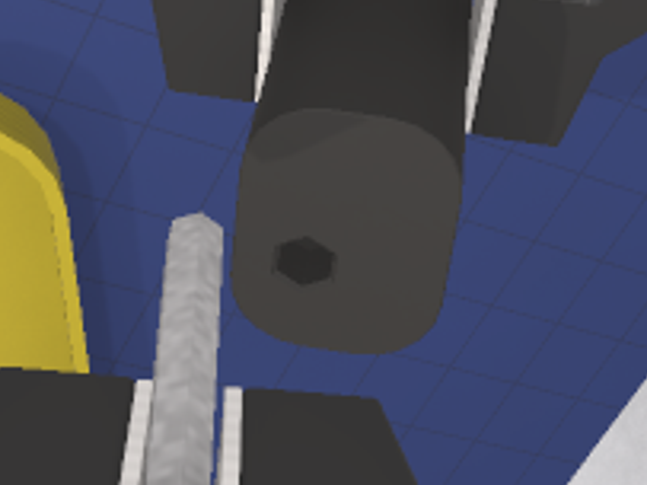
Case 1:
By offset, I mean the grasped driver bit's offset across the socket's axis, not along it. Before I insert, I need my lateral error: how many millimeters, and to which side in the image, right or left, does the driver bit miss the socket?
9.4 mm, left
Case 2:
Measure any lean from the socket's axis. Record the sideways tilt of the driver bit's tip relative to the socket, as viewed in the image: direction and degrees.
Left, 7.4°
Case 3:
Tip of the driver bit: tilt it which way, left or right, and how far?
7.4° to the right
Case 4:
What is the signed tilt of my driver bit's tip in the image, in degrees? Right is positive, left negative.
-7.4°
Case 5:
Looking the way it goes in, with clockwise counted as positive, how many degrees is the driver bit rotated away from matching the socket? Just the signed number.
+7.3
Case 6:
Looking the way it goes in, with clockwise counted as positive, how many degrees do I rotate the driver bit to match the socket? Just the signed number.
-7.3
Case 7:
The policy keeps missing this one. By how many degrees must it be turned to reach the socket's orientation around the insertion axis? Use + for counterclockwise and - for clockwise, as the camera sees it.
7.3°
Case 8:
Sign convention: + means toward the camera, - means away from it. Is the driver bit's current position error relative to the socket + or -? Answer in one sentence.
The error is +.
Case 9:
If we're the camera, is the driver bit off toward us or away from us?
toward us
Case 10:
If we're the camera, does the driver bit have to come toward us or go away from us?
away from us
